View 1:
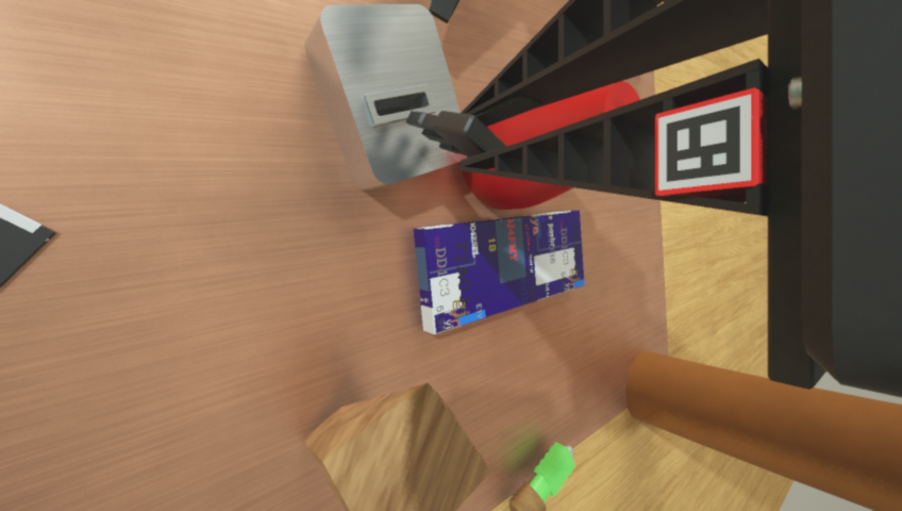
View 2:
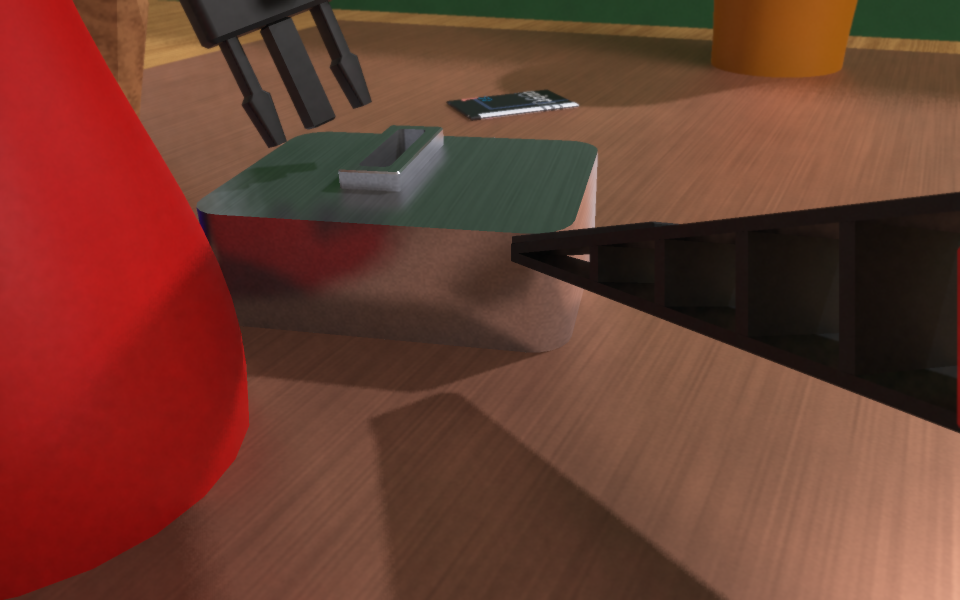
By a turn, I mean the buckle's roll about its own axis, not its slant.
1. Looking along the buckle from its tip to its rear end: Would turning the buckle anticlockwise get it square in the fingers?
no
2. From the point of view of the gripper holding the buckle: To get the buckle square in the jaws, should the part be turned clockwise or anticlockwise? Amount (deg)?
anticlockwise, 18.0°
